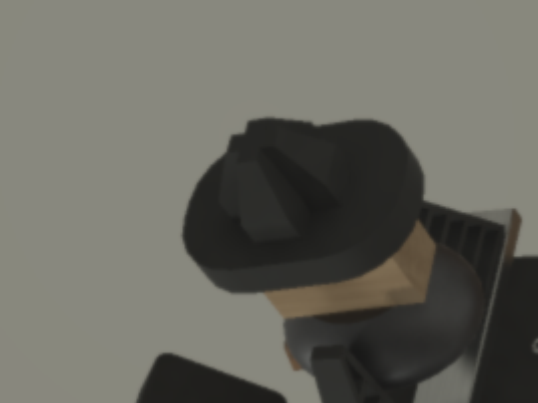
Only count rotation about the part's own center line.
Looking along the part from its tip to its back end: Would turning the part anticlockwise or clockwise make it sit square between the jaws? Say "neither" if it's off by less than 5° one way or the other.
neither

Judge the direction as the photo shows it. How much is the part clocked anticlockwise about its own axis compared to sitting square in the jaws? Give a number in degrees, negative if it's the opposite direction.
3
